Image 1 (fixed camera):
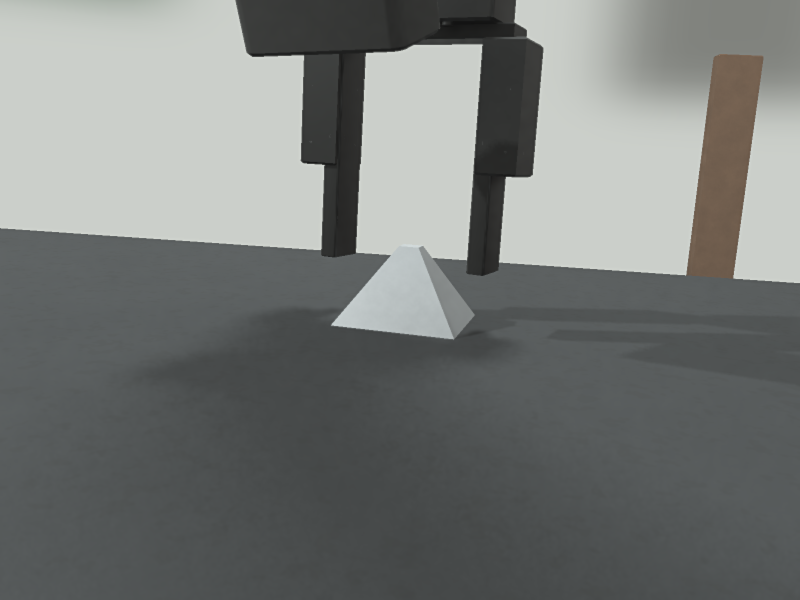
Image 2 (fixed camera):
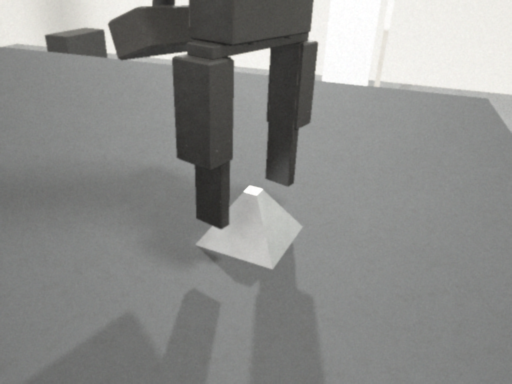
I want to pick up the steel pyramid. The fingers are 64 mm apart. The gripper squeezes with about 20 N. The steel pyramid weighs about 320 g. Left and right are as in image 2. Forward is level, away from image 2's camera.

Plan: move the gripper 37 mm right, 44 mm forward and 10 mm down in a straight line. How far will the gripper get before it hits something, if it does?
About 19 mm
